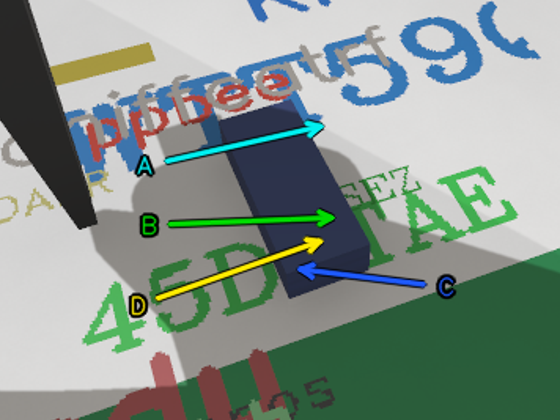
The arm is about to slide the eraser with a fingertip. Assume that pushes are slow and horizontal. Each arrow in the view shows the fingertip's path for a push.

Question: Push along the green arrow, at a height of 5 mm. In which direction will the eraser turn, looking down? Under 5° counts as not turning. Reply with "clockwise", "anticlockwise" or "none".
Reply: anticlockwise
